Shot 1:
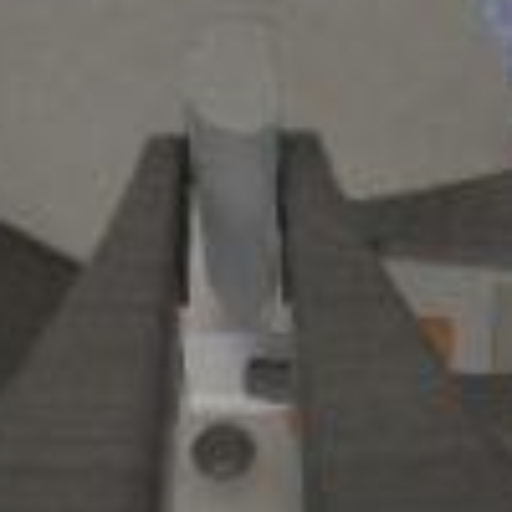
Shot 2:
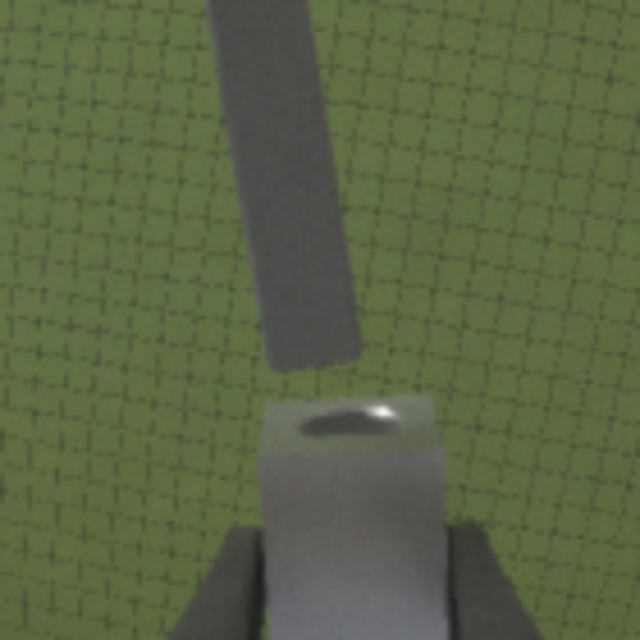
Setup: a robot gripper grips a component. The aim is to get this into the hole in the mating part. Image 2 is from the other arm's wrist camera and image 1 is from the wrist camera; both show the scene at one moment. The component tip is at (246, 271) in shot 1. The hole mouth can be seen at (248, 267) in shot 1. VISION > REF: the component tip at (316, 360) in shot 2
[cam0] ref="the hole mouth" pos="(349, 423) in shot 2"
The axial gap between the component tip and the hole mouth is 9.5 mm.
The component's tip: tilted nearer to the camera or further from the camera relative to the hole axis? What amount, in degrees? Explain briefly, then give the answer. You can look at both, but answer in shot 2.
If it were straight, the component would be seen about 75° from end-on
It's seen about 75° from end-on
Its tail end leans 75 - 75 = 0°
Answer: 0°

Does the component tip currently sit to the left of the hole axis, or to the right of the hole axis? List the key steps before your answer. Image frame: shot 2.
Tip at (316, 360), hole at (349, 423)
Gap along the axis ≈ 9.5 mm
Pushed straight in, it lands at (319, 424)
Its miss has a component of 30.4 px to the left
Scale that way ≈ 6.96 px/mm
Offset = 30.4 / 6.96 = 4.4 mm
Answer: Left

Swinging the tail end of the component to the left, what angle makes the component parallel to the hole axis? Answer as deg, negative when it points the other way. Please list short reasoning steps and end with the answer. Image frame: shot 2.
Tip at (316, 360)
30 mm back along its center line: (281, 150)
If it were straight, that would be at (307, 147)
The difference has a component of 26.9 px to the left
At about 7.36 px/mm, that's 26.9 / 7.36 = 3.7 mm
Its tail end leans asin(3.7 / 30) = 7° that way, so its tip points to the right
Answer: -7
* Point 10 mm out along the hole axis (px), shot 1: (247, 246)
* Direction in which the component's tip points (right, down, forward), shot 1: [0.00, 0.45, 0.89]
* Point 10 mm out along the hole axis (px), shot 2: (347, 356)
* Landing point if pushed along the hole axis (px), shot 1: (247, 290)
